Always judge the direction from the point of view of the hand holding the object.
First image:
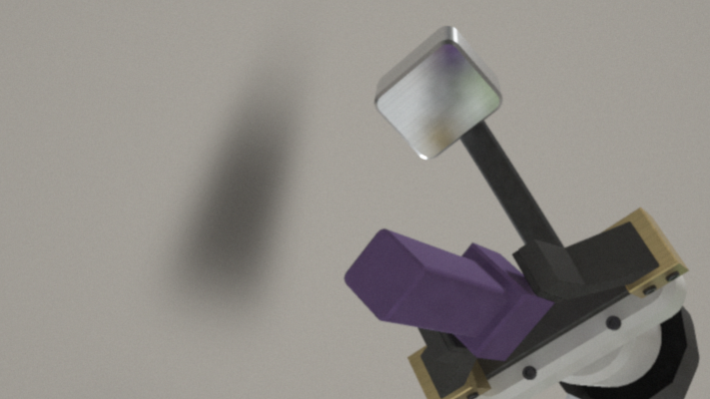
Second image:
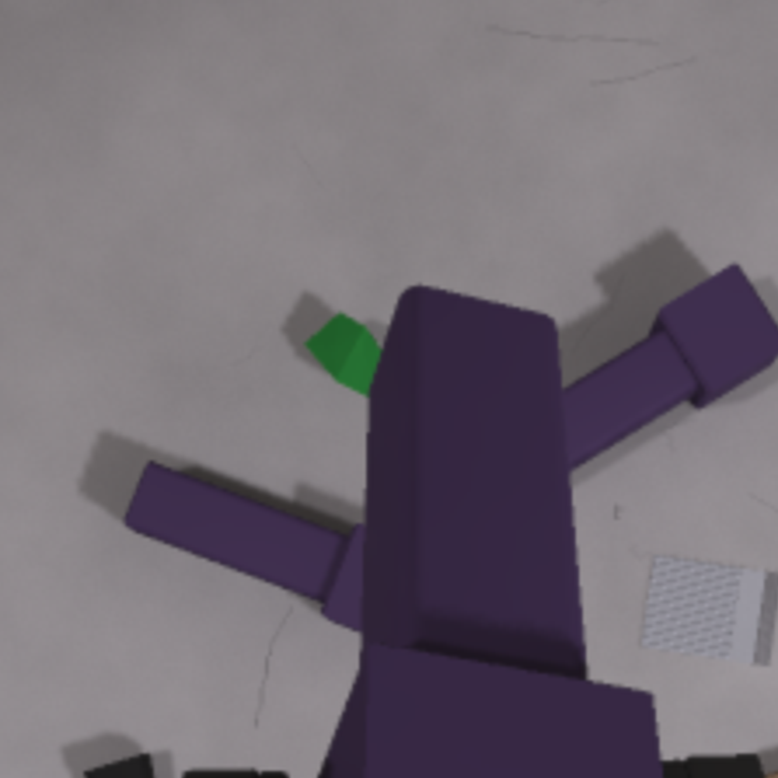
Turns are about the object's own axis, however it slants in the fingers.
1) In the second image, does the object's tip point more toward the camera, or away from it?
Away
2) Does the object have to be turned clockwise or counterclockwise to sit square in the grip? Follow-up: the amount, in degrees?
17.5° counterclockwise
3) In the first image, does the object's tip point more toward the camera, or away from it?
Toward
